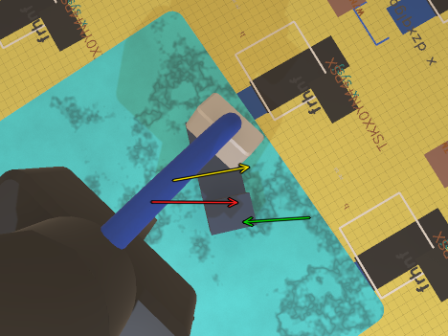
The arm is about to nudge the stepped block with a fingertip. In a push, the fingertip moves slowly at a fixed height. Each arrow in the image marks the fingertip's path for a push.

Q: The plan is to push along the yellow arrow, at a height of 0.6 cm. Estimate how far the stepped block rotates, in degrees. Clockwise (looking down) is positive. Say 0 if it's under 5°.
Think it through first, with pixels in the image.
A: The push goes from [173, 180] to [248, 167].
In the image, it goes mostly right.
The center of mass is at [221, 184].
The push's line passes above the center of mass.
Pushing right, above the center of mass, turns it clockwise.
Answer: 53
